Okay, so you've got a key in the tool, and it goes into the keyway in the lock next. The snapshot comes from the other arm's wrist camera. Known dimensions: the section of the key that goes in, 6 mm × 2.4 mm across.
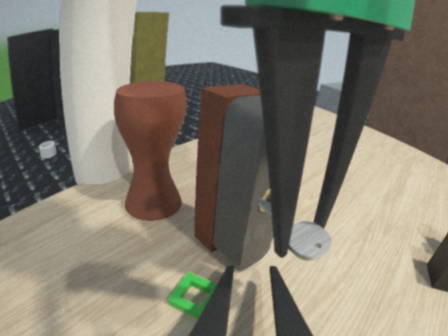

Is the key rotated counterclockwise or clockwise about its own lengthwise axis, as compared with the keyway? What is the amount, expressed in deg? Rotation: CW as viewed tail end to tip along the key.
Unclear from this view: probably between 3° clockwise and 43° counterclockwise. I'd look again from closer, or from another side.
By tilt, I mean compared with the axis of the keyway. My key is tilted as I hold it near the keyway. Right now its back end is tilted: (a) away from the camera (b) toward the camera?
b
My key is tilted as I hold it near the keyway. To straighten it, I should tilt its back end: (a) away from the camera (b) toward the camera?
a
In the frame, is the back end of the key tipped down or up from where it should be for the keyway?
down
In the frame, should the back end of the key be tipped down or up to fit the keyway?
up
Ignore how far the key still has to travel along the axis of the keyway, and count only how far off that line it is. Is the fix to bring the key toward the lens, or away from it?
Away from the lens, 16.0 mm.
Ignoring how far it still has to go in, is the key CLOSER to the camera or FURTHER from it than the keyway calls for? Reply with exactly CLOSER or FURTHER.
CLOSER
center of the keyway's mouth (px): (269, 199)
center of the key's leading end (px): (259, 199)
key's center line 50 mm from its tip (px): (320, 250)
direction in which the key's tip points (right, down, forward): [-0.61, -0.53, 0.59]
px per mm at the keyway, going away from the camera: 0.7
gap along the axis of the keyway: 2.8 mm
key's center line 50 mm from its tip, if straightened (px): (327, 246)
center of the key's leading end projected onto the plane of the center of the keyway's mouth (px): (256, 197)
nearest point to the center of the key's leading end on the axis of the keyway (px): (273, 201)
